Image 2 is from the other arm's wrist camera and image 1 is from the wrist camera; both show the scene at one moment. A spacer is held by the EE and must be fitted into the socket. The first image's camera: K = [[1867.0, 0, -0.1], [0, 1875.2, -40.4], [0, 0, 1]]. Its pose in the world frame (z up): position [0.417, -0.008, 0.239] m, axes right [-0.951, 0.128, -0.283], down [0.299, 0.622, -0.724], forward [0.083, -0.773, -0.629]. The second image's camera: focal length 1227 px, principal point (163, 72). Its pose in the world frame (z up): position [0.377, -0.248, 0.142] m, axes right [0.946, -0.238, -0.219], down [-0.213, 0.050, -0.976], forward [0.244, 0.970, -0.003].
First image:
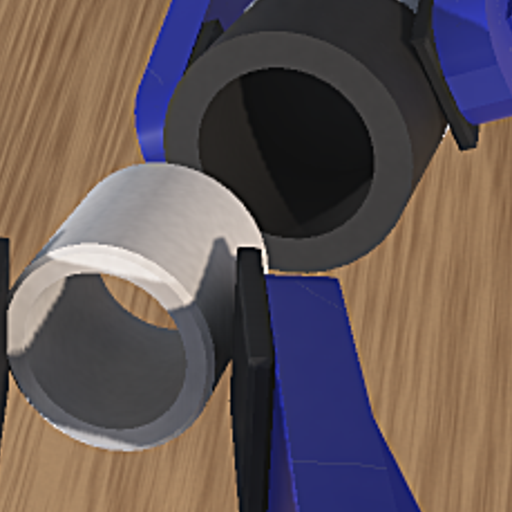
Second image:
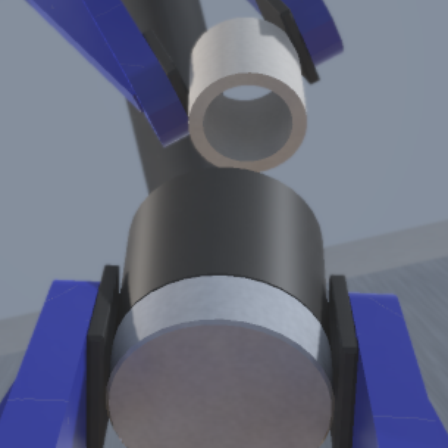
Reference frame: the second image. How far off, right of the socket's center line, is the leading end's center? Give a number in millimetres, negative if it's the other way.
2.3

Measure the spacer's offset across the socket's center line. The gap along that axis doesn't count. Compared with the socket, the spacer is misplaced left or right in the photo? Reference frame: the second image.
Right

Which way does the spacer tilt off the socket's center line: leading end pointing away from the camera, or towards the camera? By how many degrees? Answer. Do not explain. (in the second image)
0.9 degrees towards

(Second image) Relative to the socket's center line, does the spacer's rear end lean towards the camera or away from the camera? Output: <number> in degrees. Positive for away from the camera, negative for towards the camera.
0.9

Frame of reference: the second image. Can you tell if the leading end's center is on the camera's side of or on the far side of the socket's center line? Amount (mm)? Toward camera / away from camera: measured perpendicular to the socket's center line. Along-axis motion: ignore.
1.1 mm to the camera's side

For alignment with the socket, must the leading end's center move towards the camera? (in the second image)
no

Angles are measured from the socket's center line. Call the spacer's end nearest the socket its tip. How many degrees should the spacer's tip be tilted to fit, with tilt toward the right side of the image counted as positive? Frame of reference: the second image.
-1.9°
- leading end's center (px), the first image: (168, 258)
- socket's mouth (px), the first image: (284, 154)
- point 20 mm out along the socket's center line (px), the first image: (215, 247)
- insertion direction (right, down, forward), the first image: [0.39, -0.26, 0.88]
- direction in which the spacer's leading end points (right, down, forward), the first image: [0.36, -0.26, 0.90]
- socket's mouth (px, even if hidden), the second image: (225, 247)
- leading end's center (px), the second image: (247, 124)
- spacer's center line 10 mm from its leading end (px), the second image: (245, 84)
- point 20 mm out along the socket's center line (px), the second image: (228, 145)
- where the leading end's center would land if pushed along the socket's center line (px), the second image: (246, 240)
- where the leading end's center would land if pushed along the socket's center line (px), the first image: (255, 148)
